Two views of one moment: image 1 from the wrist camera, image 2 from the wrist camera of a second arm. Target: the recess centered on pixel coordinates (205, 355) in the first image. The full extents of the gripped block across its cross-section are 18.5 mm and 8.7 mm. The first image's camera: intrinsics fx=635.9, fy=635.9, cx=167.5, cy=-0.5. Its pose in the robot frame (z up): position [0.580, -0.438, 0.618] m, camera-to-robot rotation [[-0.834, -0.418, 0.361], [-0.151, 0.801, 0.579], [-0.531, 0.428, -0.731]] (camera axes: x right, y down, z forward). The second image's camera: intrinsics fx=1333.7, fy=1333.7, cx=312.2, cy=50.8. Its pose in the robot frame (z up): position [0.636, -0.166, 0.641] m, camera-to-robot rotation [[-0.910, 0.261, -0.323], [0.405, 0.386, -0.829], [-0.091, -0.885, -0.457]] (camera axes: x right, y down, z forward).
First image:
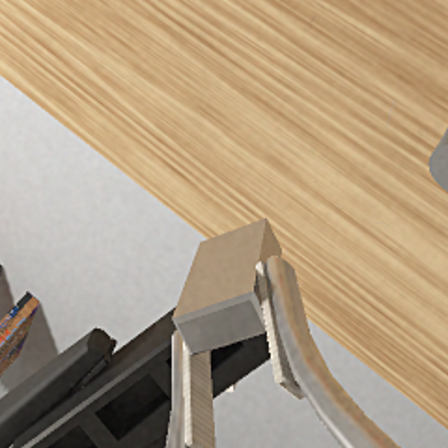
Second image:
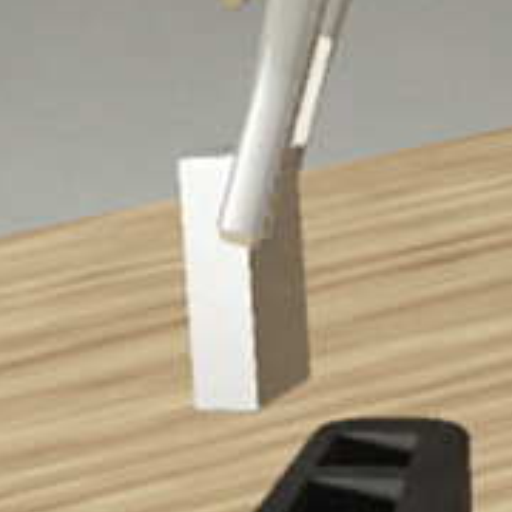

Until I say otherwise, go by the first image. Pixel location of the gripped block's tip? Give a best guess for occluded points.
(240, 243)
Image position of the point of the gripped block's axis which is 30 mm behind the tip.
(223, 315)
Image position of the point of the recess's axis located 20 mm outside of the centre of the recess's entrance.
(198, 411)
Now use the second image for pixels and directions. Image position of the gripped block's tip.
(256, 398)
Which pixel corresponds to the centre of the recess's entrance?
(370, 448)
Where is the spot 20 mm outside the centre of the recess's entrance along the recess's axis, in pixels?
(366, 269)
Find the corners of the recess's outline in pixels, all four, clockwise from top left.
(336, 432), (419, 433), (408, 467), (315, 466)
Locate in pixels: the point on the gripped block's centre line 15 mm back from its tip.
(249, 286)
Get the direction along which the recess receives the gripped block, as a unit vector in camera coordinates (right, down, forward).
[0.02, 0.99, -0.10]
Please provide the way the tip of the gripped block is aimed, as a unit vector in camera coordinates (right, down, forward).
[0.07, 1.00, -0.02]
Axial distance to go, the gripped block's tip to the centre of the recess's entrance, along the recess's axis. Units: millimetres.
1.4 mm
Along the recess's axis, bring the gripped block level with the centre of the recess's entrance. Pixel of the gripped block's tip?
(256, 408)
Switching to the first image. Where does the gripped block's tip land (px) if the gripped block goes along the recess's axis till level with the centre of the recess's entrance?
(241, 241)
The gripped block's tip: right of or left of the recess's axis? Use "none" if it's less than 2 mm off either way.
right
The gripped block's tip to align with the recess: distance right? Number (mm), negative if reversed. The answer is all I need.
-6.1
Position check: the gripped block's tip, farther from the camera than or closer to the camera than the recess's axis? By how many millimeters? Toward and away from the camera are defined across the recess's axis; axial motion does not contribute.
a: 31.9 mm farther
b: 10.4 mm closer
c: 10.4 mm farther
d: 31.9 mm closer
d
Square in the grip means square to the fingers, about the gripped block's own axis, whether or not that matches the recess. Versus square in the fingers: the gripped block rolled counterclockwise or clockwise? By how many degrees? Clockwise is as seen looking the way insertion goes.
clockwise, 17 deg
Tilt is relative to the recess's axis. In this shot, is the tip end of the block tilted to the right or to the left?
It's tilted to the right.
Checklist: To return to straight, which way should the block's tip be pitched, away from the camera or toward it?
The tip should be pitched 2° away from the camera.
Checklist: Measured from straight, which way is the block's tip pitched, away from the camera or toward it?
The tip is pitched 2° toward the camera.
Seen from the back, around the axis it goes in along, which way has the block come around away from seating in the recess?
Clockwise
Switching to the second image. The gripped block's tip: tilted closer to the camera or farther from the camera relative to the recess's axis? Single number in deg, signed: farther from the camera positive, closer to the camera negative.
5
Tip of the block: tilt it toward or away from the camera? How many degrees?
Toward, 5°
